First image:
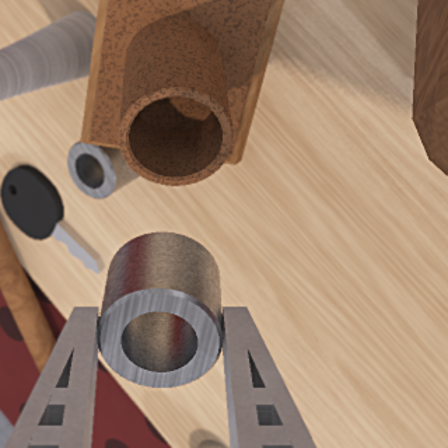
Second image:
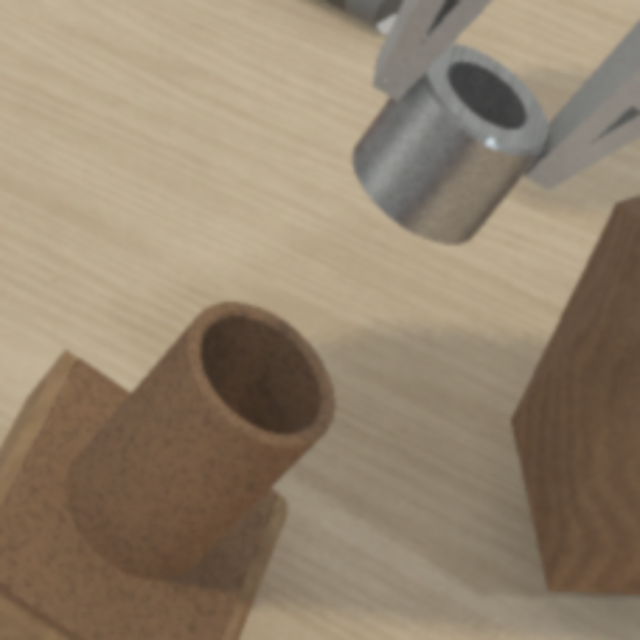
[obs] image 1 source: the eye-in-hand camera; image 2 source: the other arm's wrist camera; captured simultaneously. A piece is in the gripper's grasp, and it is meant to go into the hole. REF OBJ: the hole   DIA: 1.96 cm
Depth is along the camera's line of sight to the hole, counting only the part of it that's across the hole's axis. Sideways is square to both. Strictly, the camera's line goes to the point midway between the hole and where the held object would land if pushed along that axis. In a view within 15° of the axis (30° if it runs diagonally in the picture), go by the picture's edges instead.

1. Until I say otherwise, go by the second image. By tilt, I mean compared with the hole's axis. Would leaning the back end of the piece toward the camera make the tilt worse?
No
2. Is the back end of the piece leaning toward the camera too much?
No
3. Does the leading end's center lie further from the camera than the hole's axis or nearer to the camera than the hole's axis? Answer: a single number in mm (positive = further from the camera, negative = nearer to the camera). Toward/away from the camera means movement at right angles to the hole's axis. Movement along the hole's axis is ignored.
-3.1
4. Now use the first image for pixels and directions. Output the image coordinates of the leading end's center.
(163, 279)
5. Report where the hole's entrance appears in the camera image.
(175, 139)
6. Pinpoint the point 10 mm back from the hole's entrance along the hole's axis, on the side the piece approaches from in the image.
(176, 166)
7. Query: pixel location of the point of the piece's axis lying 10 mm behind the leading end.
(161, 318)
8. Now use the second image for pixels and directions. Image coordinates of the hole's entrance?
(263, 372)
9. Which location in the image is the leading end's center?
(416, 189)
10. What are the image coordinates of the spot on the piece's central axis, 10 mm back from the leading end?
(461, 130)
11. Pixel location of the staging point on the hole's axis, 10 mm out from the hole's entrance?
(302, 330)
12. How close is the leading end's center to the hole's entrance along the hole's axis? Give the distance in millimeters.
40.8 mm
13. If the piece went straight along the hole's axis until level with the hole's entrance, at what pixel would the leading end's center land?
(245, 375)
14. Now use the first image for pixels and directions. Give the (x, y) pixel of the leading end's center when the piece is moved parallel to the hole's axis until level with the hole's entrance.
(163, 148)
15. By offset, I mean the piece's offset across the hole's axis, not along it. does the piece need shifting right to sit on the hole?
yes
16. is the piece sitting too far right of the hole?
no
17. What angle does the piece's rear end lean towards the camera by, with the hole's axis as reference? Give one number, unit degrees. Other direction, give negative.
6
